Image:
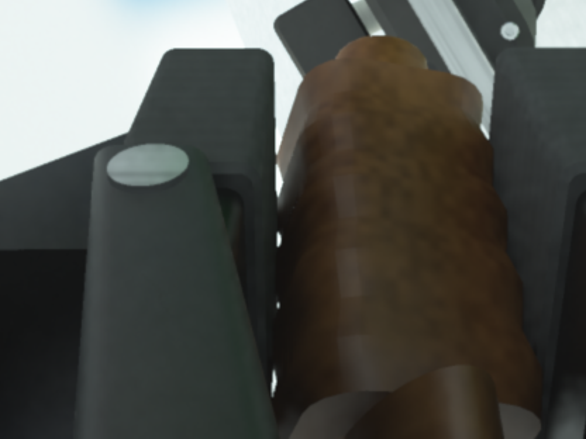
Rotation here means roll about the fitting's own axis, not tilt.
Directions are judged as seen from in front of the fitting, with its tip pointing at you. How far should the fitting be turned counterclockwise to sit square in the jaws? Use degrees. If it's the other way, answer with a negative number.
-13
